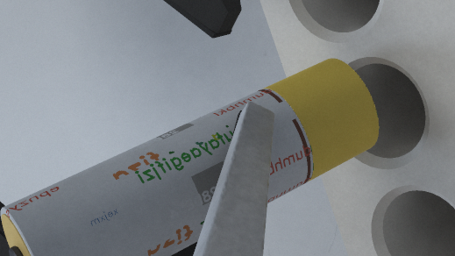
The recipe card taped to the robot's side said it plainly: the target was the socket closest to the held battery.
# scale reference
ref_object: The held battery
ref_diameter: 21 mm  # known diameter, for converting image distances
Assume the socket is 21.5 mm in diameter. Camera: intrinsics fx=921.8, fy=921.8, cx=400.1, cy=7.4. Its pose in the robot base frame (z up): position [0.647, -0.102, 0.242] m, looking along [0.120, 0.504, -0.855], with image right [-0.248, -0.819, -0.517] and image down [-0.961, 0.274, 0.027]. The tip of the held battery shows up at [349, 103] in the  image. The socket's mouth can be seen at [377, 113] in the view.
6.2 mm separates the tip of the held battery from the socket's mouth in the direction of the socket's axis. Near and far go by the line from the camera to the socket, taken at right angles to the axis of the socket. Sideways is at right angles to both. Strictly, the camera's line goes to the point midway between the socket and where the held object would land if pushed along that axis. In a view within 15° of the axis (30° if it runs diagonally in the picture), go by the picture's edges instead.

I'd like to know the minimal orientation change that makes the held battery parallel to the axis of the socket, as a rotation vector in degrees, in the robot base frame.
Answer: [26, 4, 4]

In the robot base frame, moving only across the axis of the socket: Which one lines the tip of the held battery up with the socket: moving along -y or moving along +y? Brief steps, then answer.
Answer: Move down in the image ≈ 4.8 mm, along [-0.97, -0.18, -0.15]
Move farther from the camera ≈ -1.0 mm, along [-0.18, 0.98, -0.03]
y: 4.8 × -0.18 + -1.0 × 0.98 = -1.8 mm
Final answer: -y

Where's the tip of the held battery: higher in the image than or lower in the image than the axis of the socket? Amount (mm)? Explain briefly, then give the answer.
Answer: Tip at [349, 103], socket at [377, 113]
Gap along the axis ≈ 6.2 mm
Pushed straight in, it lands at [364, 95]
Its miss has a component of 22.0 px up in the image
Scale that way ≈ 4.59 px/mm
Offset = 22.0 / 4.59 = 4.8 mm
Final answer: Higher, 4.8 mm

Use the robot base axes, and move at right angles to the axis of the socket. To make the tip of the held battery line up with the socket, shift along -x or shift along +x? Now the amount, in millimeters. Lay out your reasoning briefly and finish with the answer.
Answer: Move down in the image ≈ 4.8 mm, along [-0.97, -0.18, -0.15]
Move farther from the camera ≈ -1.0 mm, along [-0.18, 0.98, -0.03]
x: 4.8 × -0.97 + -1.0 × -0.18 = -4.5 mm
Final answer: -x, 4.5 mm

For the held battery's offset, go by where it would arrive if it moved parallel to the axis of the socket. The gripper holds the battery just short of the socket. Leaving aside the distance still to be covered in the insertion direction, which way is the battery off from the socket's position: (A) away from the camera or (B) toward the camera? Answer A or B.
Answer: A

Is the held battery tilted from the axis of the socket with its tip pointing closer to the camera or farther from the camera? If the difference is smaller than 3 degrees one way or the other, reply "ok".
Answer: Closer

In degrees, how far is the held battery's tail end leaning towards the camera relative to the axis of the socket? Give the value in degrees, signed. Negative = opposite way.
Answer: -27

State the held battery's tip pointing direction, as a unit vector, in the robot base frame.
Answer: [0.20, -0.44, -0.87]

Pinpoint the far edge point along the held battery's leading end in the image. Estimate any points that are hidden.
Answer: [330, 114]

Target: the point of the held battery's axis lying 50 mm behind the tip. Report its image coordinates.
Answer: [132, 210]

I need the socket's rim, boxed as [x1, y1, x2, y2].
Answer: [335, 65, 421, 160]

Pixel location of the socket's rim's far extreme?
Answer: [342, 131]

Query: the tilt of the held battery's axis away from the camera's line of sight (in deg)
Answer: 62 degrees

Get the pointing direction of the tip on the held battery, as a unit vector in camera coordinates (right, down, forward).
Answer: [0.77, -0.34, 0.55]

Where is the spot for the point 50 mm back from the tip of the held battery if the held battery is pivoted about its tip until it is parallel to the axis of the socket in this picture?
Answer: [192, 182]

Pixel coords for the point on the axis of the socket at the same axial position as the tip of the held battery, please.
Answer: [363, 121]
